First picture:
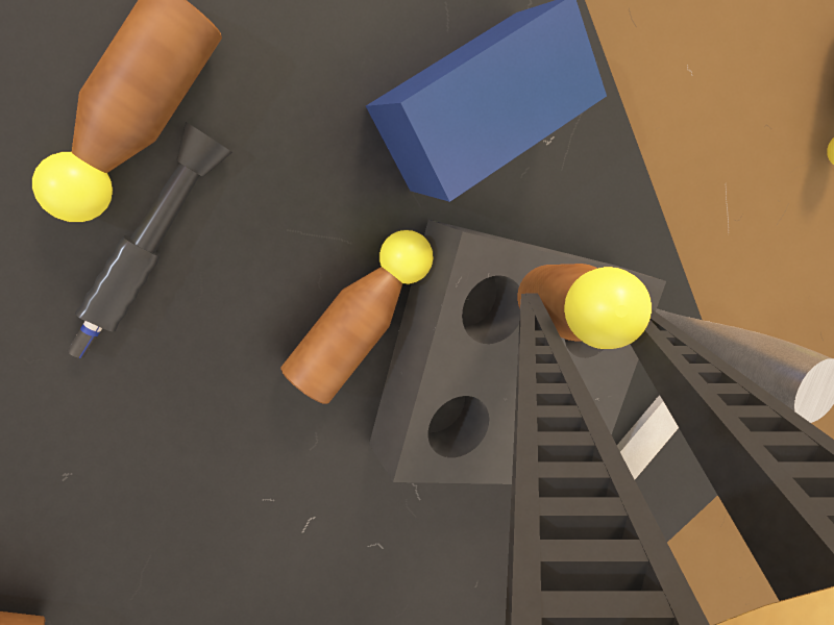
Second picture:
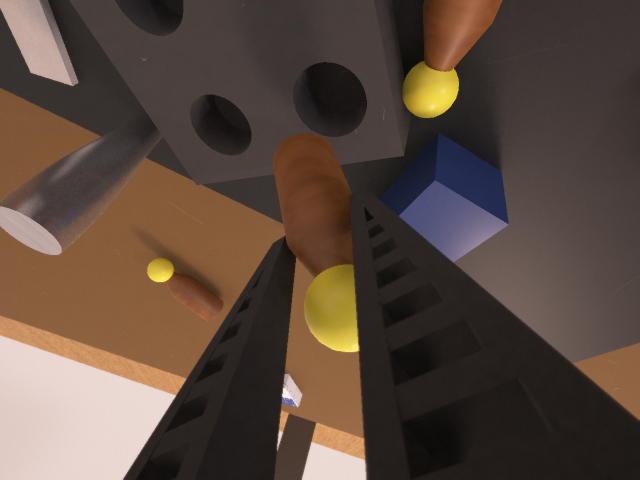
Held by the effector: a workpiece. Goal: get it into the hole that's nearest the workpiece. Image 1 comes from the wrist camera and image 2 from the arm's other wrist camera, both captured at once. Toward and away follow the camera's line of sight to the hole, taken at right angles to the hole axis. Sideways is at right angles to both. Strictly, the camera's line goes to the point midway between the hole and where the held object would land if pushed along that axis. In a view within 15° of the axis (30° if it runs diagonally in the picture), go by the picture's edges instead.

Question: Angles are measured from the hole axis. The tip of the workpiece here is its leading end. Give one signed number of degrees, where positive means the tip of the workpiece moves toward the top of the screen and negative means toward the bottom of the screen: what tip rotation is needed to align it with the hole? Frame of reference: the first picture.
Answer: 2
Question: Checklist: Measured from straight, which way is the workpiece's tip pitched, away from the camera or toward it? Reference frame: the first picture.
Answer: The tip is pitched 26° away from the camera.
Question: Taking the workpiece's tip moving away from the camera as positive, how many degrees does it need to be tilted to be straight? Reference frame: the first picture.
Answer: -26°
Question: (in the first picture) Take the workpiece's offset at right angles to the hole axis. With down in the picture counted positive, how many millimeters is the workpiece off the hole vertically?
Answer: -11.6 mm
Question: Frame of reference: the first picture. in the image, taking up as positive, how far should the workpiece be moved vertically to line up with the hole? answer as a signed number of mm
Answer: -11.6 mm
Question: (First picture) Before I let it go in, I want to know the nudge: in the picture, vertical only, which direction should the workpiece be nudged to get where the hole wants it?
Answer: Down
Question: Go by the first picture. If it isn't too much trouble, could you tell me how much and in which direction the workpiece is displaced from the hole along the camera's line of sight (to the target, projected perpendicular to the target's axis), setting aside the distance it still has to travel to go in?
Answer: 5.3 mm away from the camera
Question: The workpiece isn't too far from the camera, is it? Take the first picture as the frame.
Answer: Yes, it is.
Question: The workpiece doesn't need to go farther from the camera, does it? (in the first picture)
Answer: No, it doesn't.
